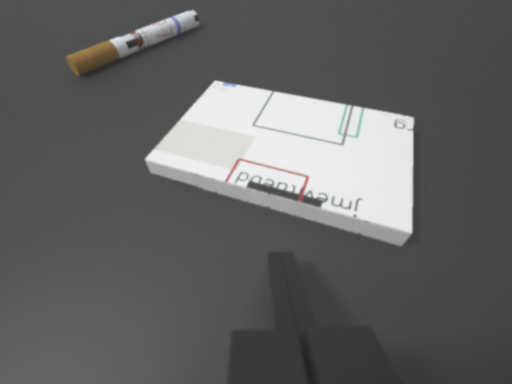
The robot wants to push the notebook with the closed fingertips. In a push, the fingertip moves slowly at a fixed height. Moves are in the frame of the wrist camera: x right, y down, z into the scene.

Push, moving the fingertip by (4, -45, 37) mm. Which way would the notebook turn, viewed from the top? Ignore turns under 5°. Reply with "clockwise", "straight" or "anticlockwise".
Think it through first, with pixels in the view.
The push goes from (279, 264) to (281, 167).
In the view, it goes mostly up.
The center of mass is at (286, 144).
The push's line passes through the center of mass.
Pushing up, through the center of mass, slides it with almost no turn.
Answer: straight

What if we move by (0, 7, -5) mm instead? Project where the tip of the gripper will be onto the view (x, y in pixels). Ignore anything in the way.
(281, 284)
